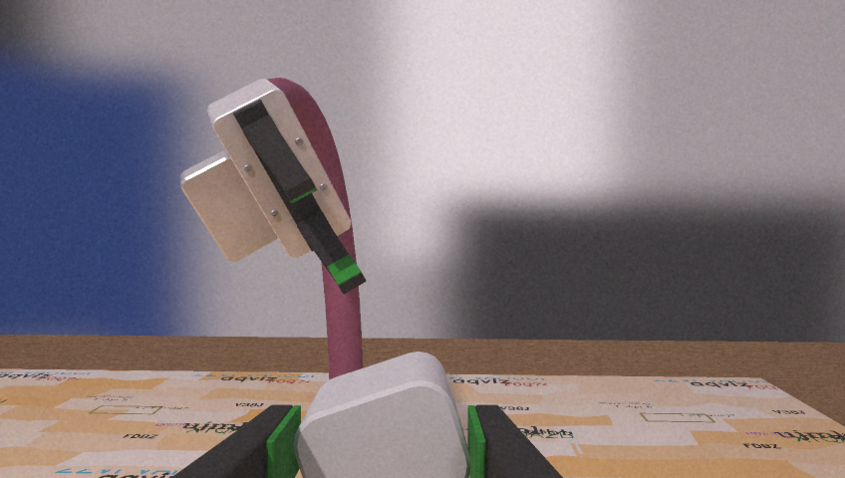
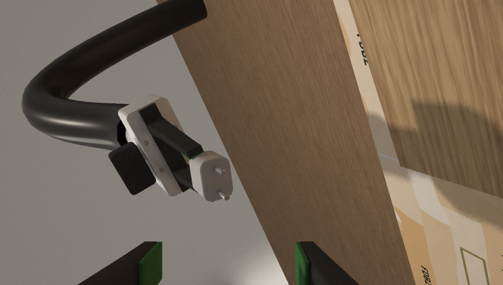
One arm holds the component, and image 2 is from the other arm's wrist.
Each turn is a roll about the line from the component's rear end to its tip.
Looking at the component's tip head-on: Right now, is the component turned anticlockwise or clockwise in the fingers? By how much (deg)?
clockwise, 18°
